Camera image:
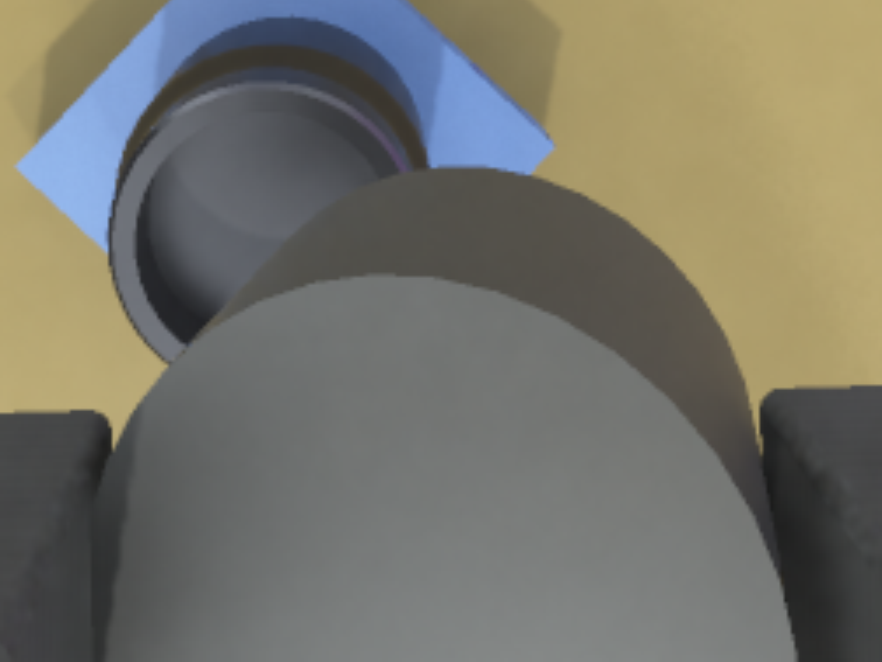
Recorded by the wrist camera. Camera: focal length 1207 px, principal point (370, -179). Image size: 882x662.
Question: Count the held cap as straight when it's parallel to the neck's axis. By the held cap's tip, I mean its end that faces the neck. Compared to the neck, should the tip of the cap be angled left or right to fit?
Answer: Left.
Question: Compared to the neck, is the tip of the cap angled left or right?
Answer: Right.
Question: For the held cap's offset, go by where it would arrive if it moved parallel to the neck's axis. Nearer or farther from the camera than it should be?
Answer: nearer
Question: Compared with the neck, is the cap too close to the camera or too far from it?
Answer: Too close
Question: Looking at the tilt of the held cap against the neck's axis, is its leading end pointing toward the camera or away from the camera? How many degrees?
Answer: Away, 0.4°
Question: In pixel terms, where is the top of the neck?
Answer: (265, 242)
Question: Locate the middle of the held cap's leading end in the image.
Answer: (477, 436)
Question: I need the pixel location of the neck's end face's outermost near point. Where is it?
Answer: (269, 89)
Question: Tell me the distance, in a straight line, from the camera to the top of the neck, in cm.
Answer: 16.6 cm
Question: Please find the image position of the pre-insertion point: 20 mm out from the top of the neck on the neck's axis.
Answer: (250, 301)
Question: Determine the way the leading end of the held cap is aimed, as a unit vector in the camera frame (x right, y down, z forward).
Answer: [0.23, 0.02, 0.97]
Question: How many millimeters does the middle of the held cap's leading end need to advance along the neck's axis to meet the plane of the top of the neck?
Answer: 53 mm
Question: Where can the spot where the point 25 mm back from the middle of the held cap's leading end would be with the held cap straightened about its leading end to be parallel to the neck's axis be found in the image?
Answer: (513, 625)
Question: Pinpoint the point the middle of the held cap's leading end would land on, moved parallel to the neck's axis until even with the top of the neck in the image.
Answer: (439, 234)
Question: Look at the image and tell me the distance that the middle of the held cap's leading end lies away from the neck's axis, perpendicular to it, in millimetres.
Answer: 23 mm
